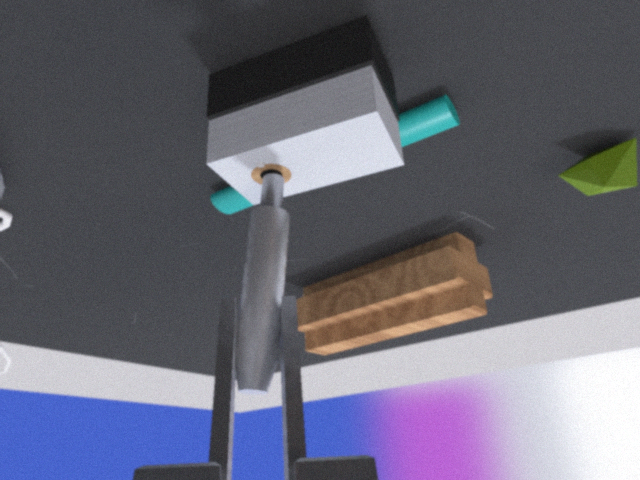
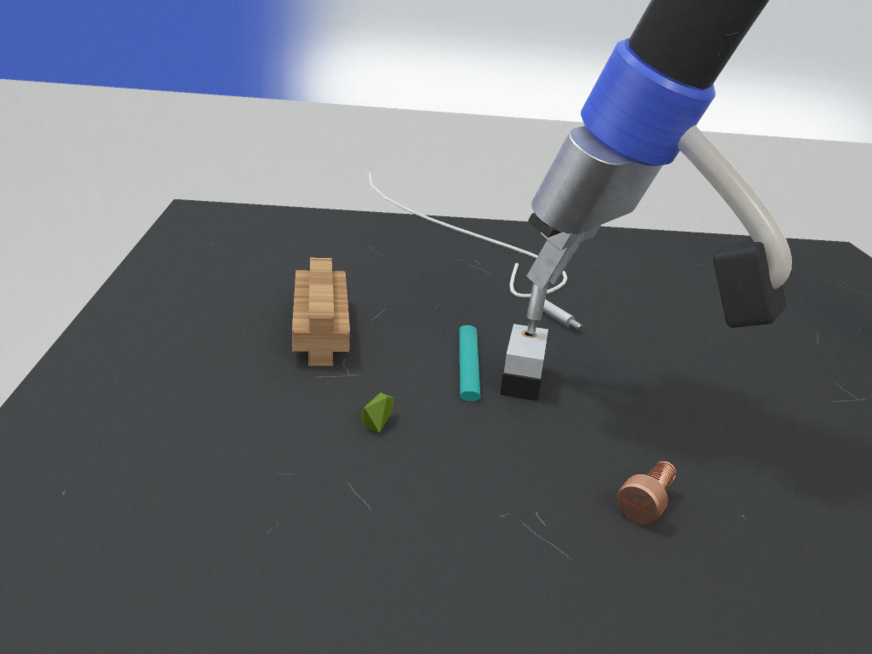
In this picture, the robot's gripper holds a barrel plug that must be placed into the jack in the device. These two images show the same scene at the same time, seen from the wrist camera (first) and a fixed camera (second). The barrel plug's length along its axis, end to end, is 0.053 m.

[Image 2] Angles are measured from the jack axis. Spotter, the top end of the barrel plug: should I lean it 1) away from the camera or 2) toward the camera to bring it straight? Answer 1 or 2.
2
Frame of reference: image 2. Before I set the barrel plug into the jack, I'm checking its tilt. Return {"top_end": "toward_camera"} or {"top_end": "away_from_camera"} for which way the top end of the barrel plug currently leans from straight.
{"top_end": "away_from_camera"}
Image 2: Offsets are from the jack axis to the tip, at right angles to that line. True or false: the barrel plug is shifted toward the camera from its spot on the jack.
True
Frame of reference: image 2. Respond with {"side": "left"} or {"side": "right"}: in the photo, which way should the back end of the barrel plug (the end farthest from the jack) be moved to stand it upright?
{"side": "left"}
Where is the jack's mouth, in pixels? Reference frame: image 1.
(271, 175)
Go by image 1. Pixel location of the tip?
(273, 177)
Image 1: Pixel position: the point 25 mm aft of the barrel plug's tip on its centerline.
(265, 268)
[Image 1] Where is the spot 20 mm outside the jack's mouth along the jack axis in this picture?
(271, 245)
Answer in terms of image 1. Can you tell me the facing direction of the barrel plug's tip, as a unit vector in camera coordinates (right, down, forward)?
[0.04, -0.90, 0.44]
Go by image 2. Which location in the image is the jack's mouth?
(529, 334)
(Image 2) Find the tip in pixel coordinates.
(530, 333)
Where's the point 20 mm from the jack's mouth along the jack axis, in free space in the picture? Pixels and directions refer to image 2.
(533, 306)
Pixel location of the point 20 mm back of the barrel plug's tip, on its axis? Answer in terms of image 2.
(536, 304)
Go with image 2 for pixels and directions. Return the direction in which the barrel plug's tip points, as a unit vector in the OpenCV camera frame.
[-0.14, 0.92, 0.38]
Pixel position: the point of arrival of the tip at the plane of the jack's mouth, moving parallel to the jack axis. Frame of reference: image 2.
(530, 335)
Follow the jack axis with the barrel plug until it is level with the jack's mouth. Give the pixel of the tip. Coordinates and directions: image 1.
(273, 171)
